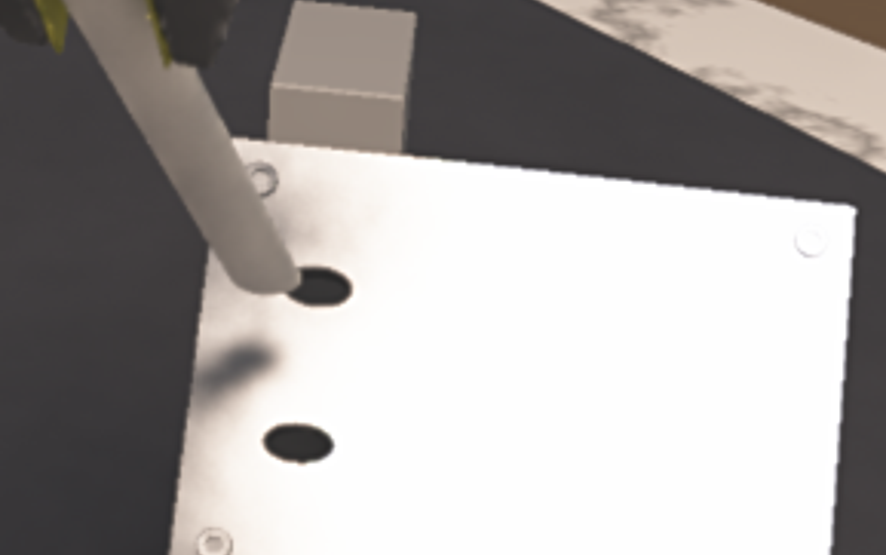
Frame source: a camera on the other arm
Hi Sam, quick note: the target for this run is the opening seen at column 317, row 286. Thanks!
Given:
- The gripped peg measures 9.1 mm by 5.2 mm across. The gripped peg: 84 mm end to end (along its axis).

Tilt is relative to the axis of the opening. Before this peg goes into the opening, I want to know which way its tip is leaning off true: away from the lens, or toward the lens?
Toward the lens
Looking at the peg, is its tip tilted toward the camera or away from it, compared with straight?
toward
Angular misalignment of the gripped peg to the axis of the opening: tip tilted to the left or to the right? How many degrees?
6.4° right
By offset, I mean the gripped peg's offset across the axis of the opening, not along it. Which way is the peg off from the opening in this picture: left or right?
left
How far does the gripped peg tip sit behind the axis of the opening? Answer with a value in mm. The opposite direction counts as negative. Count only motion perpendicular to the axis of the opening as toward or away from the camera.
-4
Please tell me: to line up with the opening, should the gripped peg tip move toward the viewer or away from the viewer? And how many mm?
4 mm away
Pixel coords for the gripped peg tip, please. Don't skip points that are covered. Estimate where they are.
x=265, y=276
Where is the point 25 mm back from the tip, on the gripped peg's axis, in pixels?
x=223, y=202
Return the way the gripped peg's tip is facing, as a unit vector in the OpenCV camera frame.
[0.03, 0.24, 0.97]
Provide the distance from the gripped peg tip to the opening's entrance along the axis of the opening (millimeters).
21
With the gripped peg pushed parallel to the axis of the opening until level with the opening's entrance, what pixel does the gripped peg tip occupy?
x=276, y=325
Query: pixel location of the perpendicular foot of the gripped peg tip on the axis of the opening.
x=309, y=235
